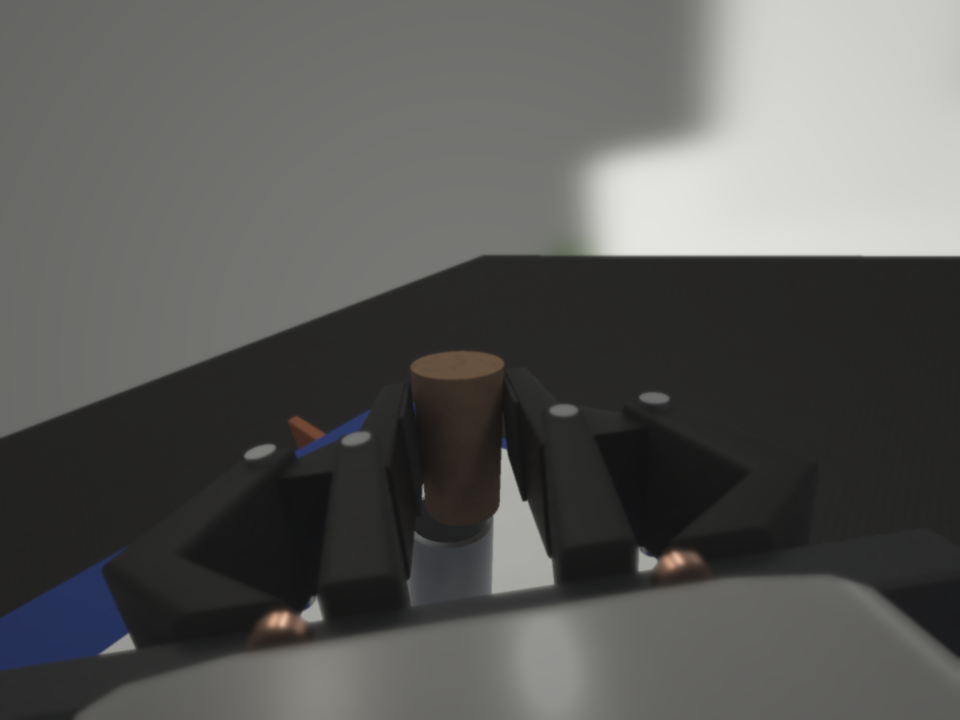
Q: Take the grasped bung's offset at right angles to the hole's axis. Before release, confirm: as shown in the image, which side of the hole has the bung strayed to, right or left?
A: Right
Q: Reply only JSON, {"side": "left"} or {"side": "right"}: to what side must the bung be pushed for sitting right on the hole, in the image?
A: {"side": "left"}
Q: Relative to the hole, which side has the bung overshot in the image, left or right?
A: Right
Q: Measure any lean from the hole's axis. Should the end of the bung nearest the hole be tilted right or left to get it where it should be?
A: left
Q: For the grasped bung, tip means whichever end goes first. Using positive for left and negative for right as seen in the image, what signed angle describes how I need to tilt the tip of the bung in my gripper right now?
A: 2°
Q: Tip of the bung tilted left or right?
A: Right
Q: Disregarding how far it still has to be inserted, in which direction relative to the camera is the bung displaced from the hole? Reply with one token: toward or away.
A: toward
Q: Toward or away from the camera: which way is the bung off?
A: Toward the camera
